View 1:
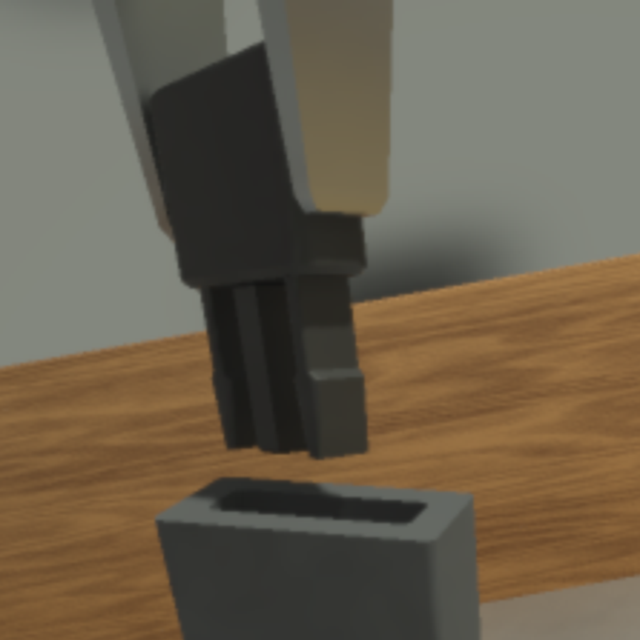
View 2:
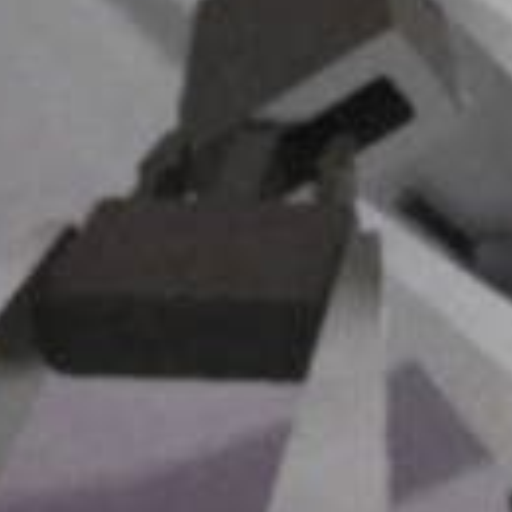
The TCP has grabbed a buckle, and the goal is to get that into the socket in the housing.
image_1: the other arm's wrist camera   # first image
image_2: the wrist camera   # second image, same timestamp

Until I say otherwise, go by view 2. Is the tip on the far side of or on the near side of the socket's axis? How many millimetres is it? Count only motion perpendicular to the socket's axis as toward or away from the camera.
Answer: near side, 1.2 mm
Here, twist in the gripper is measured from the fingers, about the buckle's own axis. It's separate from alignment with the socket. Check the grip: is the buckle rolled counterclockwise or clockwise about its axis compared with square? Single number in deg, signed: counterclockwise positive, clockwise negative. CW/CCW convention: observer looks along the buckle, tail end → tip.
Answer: 0
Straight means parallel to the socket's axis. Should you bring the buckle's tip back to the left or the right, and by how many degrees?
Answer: The left, 9°
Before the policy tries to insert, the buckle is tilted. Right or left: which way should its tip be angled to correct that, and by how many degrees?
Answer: Left, 9 degrees
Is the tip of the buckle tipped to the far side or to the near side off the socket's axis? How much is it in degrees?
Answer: far side, 5°
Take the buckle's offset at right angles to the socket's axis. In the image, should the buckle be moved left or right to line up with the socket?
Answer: Right
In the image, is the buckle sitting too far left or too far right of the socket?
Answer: Left
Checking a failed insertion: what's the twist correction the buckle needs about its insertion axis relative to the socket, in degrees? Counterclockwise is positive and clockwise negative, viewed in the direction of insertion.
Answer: 33°
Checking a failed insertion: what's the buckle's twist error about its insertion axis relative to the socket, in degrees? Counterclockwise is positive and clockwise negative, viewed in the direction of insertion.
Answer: -33°
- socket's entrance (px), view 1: (318, 506)
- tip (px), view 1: (294, 450)
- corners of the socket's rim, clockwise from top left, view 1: (204, 509), (236, 488), (430, 502), (409, 525)
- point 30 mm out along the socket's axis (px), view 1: (282, 249)
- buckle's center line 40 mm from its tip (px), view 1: (244, 98)
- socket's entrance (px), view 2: (318, 145)
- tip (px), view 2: (262, 157)
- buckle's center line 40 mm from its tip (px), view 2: (190, 330)
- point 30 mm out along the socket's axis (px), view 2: (320, 280)
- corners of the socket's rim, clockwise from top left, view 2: (217, 175), (385, 71), (420, 116), (255, 216)
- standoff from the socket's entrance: 5.3 mm
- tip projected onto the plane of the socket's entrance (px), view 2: (263, 136)
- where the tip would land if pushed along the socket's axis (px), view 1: (300, 490)
